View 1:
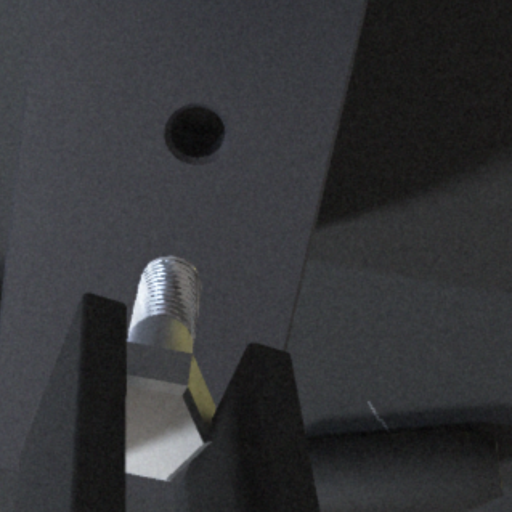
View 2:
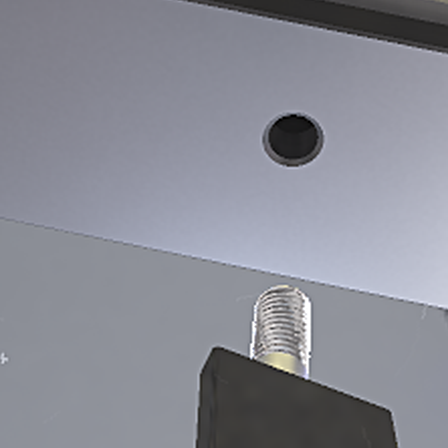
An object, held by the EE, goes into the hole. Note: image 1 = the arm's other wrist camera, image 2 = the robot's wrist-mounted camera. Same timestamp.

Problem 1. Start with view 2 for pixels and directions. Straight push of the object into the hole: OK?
Yes. It's lined up and straight, so guide it straight in.
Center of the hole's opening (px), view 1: (197, 134)
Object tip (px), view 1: (171, 282)
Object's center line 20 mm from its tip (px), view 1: (146, 418)
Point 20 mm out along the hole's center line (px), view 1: (182, 217)
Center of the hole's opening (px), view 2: (293, 139)
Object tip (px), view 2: (283, 306)
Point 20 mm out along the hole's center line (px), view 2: (287, 233)
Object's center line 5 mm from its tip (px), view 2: (281, 339)
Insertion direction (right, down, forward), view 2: [0.13, -0.59, 0.79]
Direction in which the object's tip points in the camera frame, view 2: [0.14, -0.59, 0.79]
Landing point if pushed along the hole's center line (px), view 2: (293, 139)
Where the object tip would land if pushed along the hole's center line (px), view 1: (197, 134)
